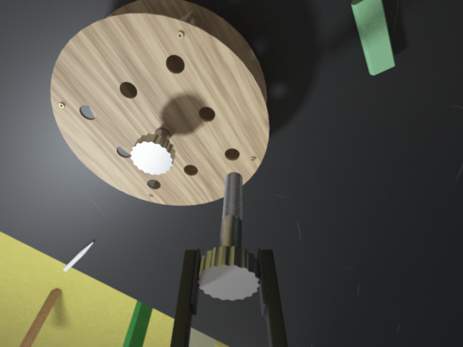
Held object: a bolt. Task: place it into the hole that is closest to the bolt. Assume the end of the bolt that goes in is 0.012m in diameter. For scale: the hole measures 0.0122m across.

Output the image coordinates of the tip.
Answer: (234, 178)
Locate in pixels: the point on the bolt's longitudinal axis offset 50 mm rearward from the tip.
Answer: (231, 234)
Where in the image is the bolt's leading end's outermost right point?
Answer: (242, 179)
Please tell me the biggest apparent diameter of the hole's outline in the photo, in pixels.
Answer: 15 px
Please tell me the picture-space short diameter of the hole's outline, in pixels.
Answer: 12 px
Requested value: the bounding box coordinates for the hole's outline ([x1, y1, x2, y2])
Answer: [224, 148, 239, 160]
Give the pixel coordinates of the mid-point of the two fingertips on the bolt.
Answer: (228, 254)
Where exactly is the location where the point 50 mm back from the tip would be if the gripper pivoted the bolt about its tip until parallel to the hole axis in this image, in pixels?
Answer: (229, 238)
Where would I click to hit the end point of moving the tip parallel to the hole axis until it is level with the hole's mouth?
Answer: (236, 147)
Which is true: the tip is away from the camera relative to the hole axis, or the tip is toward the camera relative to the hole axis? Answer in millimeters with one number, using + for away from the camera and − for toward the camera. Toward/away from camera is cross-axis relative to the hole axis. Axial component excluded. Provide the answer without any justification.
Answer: -7.2
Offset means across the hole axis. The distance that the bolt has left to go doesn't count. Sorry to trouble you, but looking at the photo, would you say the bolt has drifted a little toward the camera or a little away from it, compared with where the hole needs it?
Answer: toward
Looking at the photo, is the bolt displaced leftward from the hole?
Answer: No
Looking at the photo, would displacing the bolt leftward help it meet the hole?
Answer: Yes
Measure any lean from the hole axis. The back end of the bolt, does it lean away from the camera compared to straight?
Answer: No
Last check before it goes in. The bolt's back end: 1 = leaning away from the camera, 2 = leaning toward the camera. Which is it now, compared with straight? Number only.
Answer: 2
